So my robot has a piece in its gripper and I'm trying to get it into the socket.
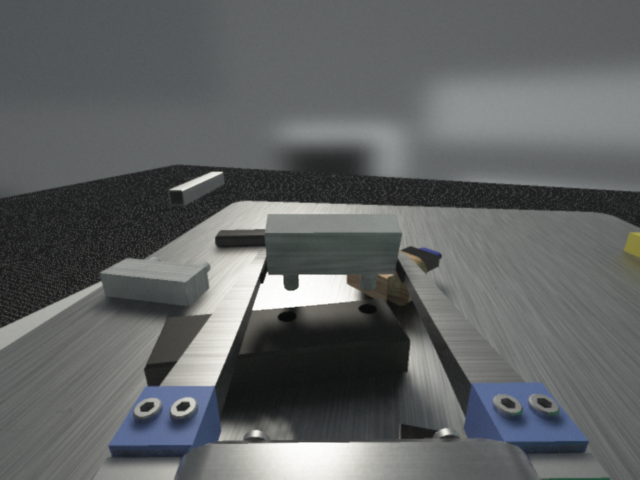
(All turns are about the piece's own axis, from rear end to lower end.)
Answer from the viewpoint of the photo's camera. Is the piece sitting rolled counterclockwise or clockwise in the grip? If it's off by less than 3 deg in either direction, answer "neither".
neither
